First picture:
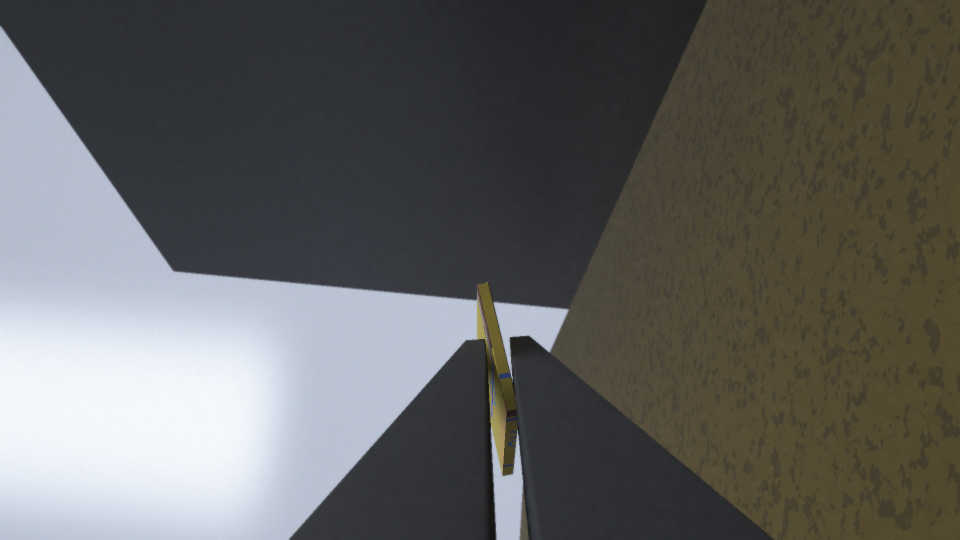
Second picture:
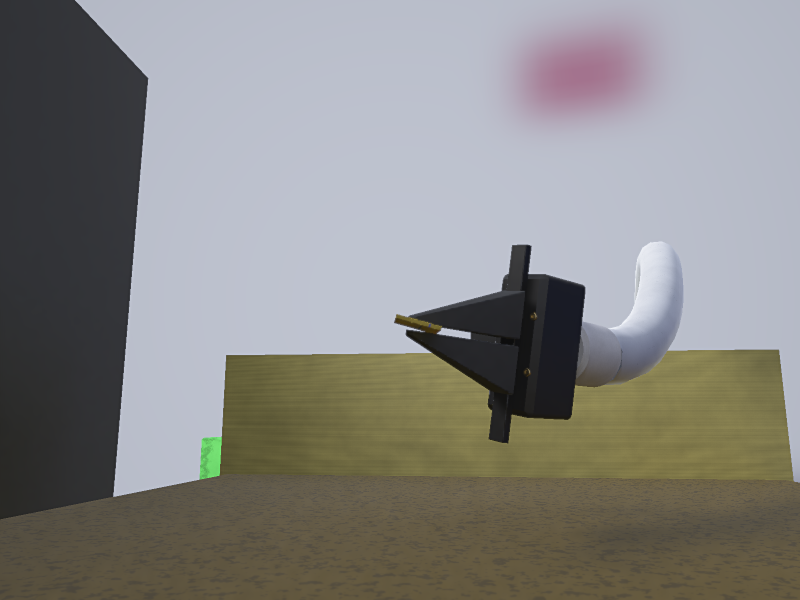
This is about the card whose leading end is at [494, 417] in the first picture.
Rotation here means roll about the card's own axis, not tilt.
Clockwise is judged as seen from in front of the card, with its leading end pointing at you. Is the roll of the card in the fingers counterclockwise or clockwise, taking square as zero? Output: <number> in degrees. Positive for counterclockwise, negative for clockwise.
-8.2
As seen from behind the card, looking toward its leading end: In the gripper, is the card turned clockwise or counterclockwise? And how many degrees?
Counterclockwise, 8.2°
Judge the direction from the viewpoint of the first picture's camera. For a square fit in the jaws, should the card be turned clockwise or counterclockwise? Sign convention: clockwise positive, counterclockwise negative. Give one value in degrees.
8.2
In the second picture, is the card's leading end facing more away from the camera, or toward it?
Toward
